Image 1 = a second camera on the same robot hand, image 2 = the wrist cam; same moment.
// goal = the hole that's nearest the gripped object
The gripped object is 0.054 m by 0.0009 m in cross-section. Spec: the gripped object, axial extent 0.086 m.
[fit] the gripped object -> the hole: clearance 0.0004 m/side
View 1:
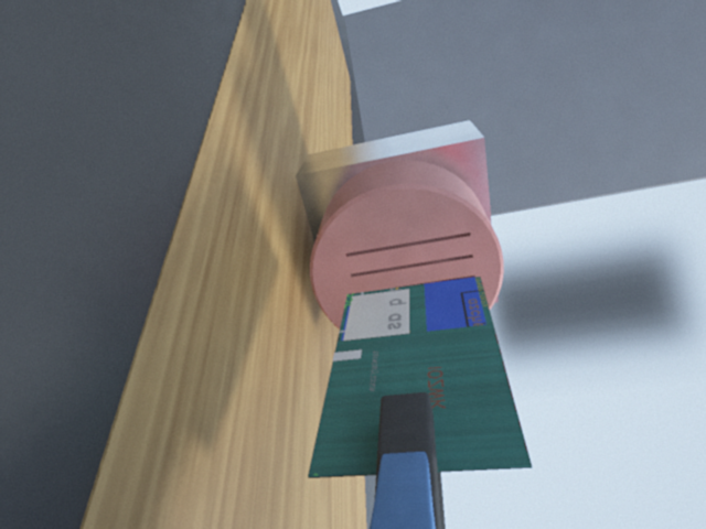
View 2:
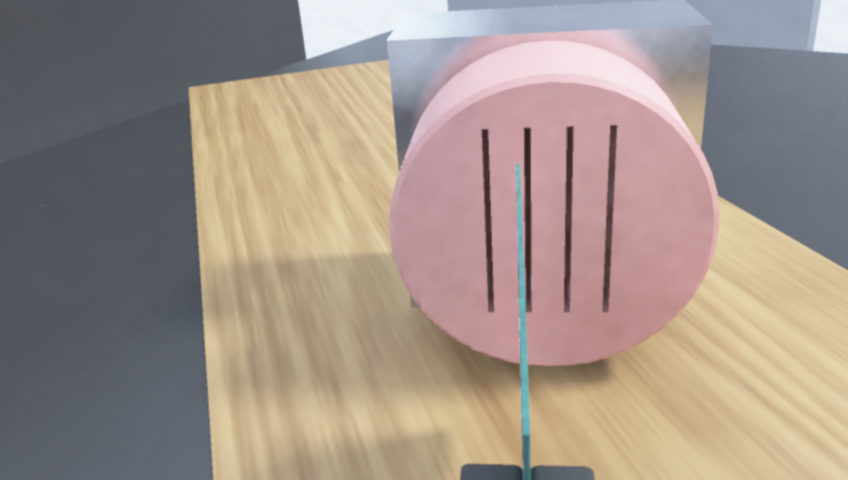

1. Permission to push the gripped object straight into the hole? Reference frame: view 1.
No. Swing the gripped object's back end 2° right, pivoting on its tip. Shift the gripped object 2.3 mm to the far side. Then push it straight in.
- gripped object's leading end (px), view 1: (412, 286)
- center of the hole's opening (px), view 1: (410, 266)
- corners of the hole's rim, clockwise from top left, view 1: (352, 273), (471, 254), (471, 257), (352, 277)
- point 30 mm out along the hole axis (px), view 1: (414, 301)
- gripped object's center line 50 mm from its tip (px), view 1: (413, 370)
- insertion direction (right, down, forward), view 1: [0.07, -0.48, 0.88]
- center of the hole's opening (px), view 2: (528, 225)
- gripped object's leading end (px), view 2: (519, 264)
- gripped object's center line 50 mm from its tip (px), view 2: (523, 404)
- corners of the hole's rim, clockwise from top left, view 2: (523, 130), (530, 129), (531, 310), (525, 310)
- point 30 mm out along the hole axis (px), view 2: (529, 281)
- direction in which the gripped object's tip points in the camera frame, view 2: [0.10, -0.49, 0.87]
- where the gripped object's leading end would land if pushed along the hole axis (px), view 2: (519, 226)
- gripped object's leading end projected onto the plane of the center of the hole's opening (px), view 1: (409, 261)
